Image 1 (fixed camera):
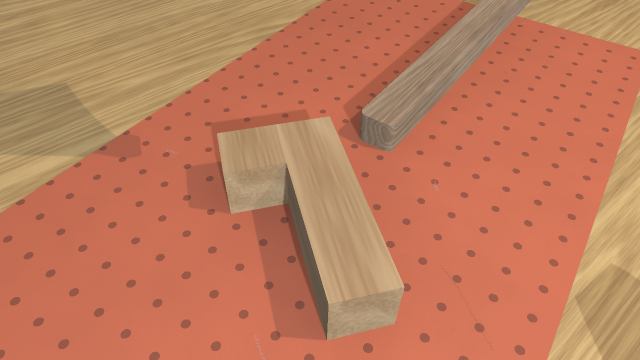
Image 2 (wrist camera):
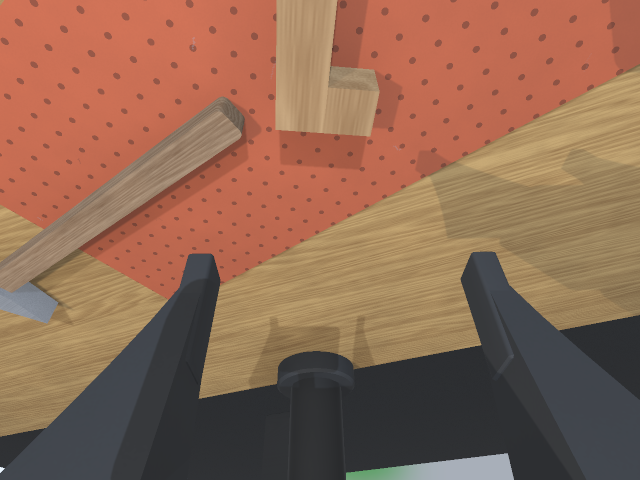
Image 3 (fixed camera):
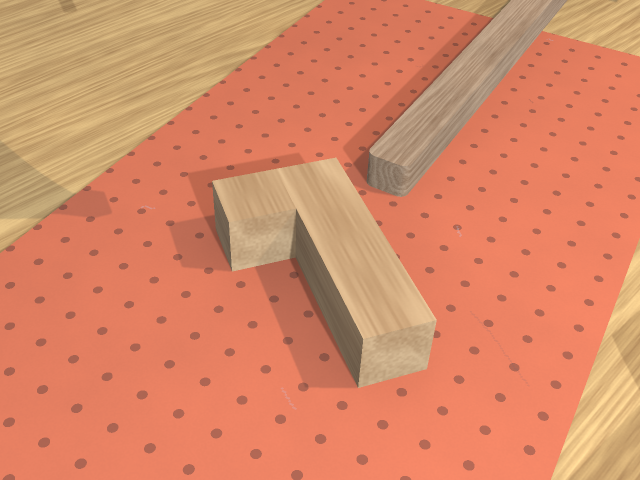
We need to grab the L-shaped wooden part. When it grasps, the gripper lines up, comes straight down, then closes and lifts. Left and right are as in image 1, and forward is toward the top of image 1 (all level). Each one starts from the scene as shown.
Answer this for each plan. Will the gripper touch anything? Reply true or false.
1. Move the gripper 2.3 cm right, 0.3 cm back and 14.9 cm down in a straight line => true
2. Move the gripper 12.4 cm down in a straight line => false
